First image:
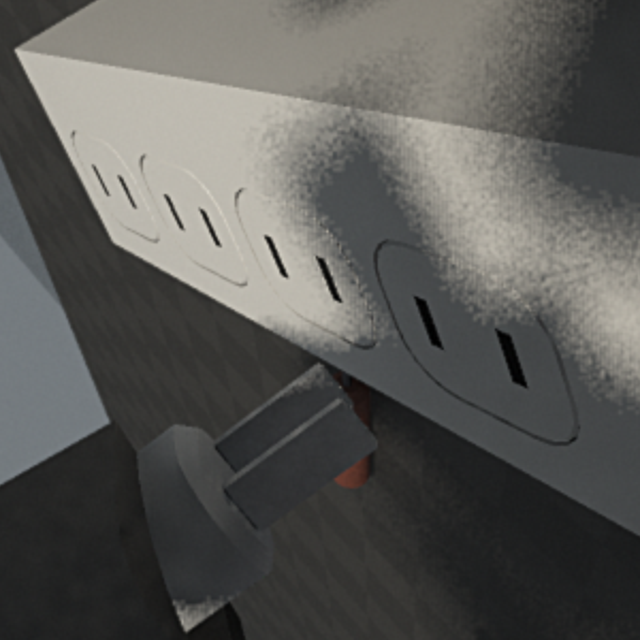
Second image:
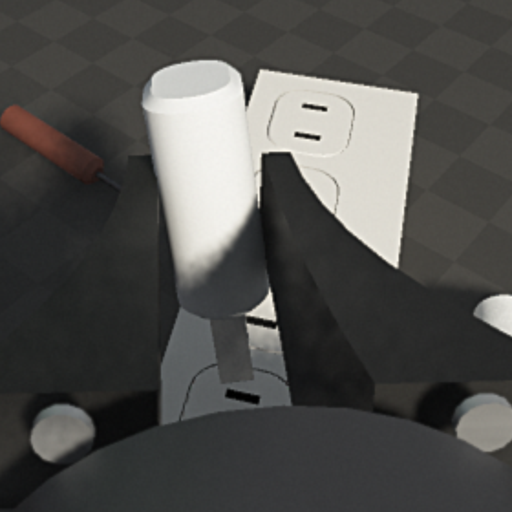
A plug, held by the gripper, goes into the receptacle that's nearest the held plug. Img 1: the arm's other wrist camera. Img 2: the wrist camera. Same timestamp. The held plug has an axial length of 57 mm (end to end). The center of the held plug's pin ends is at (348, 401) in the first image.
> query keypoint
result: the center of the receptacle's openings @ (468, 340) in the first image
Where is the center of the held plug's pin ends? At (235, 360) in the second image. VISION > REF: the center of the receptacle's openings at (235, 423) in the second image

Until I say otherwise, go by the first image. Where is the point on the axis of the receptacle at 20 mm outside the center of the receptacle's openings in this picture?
(319, 446)

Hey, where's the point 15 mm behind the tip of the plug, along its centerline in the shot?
(239, 481)

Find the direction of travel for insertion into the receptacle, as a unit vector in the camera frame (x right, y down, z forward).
[0.82, -0.54, 0.18]

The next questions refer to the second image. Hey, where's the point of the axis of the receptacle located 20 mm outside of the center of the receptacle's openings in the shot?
(240, 364)

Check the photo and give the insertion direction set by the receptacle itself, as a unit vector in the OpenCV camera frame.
[0.01, 0.73, 0.69]

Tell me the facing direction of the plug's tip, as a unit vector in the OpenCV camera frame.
[0.16, 0.90, 0.41]

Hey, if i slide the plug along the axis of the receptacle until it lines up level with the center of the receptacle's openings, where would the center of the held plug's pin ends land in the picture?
(232, 397)

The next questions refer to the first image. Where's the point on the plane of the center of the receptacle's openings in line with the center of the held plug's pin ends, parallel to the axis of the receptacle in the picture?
(437, 337)

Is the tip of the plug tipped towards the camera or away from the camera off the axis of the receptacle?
towards

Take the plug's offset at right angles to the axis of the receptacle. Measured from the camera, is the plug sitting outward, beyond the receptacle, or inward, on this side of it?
Outward

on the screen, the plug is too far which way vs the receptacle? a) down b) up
b

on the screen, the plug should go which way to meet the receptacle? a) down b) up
a

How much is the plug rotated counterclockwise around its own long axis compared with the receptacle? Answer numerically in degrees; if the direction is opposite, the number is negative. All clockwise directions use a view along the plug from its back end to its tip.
17

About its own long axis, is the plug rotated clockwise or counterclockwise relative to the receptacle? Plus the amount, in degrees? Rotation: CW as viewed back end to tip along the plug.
17° counterclockwise

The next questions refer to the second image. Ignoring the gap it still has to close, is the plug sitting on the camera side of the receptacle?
No
